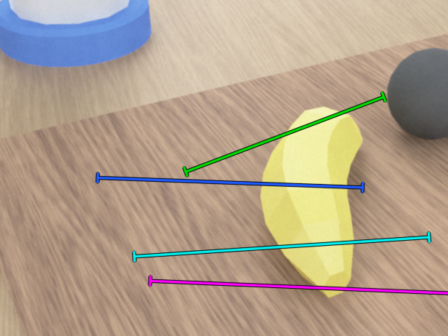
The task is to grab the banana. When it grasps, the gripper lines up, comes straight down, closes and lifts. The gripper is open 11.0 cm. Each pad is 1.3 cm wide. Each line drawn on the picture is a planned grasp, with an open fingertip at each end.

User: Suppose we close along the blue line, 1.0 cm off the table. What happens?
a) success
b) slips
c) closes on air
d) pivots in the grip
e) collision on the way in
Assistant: a
